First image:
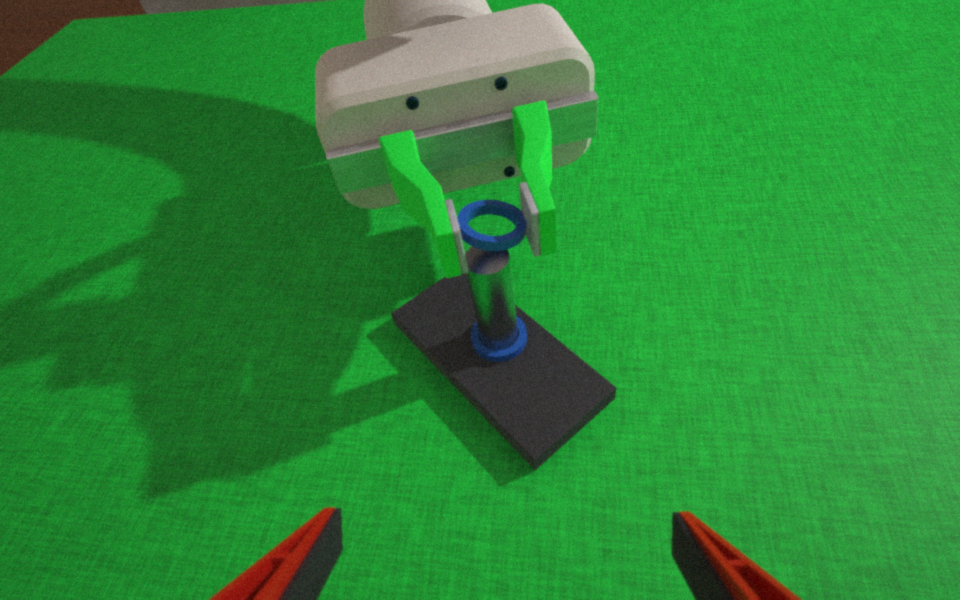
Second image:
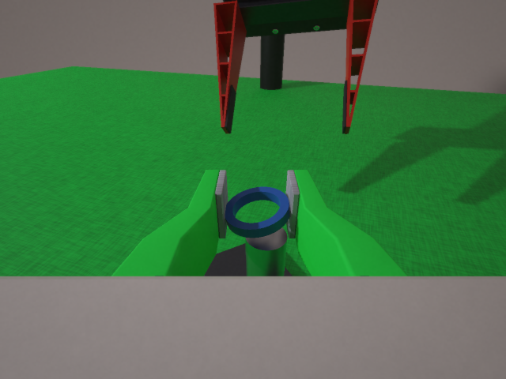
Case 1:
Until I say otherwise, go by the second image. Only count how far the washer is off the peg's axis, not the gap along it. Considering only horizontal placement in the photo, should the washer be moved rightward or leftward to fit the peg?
It should be moved rightward.

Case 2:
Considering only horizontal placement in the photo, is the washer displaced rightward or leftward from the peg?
It's displaced leftward.

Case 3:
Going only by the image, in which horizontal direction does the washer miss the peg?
Leftward

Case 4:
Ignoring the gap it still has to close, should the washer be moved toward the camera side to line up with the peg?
No

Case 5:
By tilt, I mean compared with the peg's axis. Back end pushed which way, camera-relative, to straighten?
Away from the camera.

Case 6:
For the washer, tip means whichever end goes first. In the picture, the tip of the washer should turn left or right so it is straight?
left
